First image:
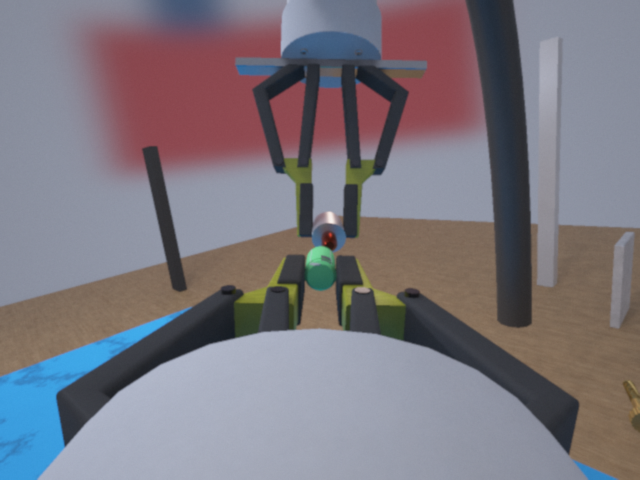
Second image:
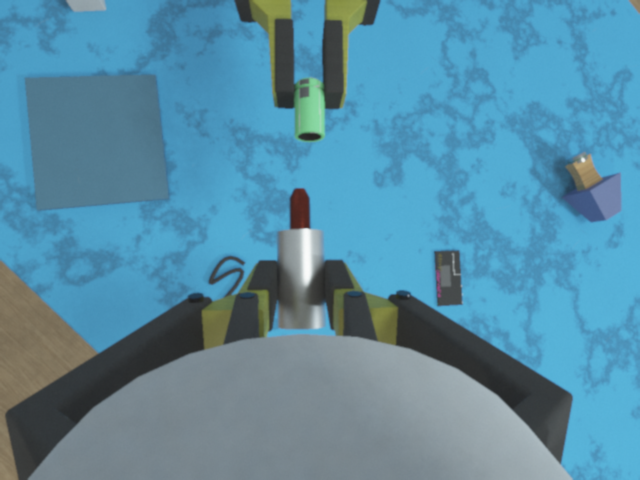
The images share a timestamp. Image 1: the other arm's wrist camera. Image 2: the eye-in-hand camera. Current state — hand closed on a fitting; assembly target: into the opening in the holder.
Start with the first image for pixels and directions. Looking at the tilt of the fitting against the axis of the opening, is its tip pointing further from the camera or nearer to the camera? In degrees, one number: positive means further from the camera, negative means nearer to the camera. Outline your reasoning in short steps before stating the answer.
Tip at (329, 245)
50 mm back along its center line: (327, 227)
If it were straight, that would be at (328, 227)
The difference has a component of 0.3 px nearer to the camera
At about 1.47 px/mm, that's 0.3 / 1.47 = 0.2 mm
Its rear end leans asin(0.2 / 50) = 0° that way
Answer: 0
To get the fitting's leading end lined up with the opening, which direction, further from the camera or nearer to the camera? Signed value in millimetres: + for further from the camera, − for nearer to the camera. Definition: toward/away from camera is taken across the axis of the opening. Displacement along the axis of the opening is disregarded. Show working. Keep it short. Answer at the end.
The first image: tip at (329, 245), opening at (320, 260)
The second image: tip at (299, 189), opening at (309, 136)
Let g be the gap along the axis, d the offset away from the first image's camera, and s the offset to the right in the first image
s ≈ 4.7 mm
In the first image it looks 7.6 mm out along the axis: 0.28 g - 0.96 d + 0.05 s = 7.6
In the second image it looks 21.4 mm out along the axis: 0.93 g + 0.36 d - 0.03 s = 21.4
Solving: g = 23.5 mm, d = -0.8 mm
Answer: +0.8
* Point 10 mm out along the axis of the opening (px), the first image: (320, 254)
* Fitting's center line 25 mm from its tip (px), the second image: (300, 247)
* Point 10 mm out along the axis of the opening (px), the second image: (309, 159)
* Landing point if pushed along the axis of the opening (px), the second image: (299, 135)
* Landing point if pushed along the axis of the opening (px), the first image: (330, 258)
